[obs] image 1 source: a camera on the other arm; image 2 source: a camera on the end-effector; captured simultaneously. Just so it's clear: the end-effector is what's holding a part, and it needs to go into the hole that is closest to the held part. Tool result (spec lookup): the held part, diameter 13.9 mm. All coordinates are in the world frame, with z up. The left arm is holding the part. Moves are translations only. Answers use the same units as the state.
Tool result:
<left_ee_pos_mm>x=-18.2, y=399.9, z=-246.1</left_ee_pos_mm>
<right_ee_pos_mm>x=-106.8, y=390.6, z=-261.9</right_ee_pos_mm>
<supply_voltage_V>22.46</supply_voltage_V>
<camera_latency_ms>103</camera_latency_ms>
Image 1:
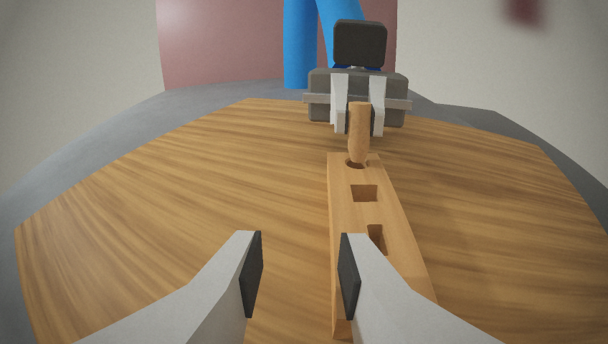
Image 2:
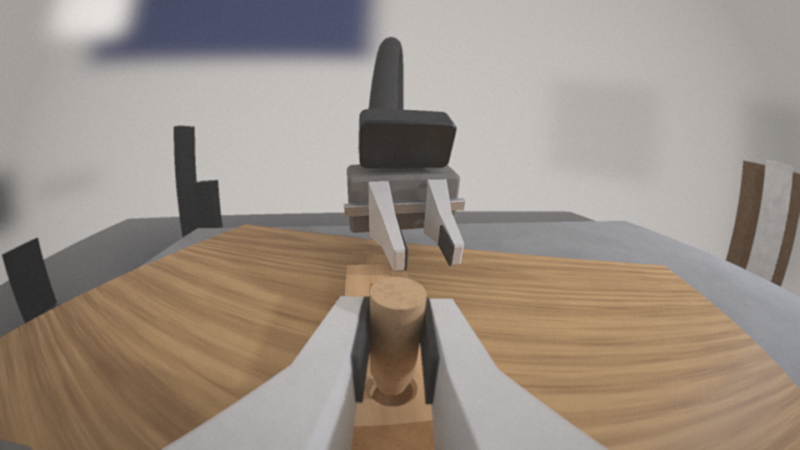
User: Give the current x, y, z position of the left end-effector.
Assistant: x=-18.2, y=399.9, z=-246.1

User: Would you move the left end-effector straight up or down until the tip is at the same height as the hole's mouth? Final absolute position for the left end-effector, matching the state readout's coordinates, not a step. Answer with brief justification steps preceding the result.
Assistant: Now at x=-18.2, y=399.9, z=-246.1
Move by x=0.0, y=0.0, z=-1.7
x: -18.2 + 0.0 = -18.2
y: 399.9 + 0.0 = 399.9
z: -246.1 - 1.7 = -247.8
Answer: x=-18.2, y=399.9, z=-247.8
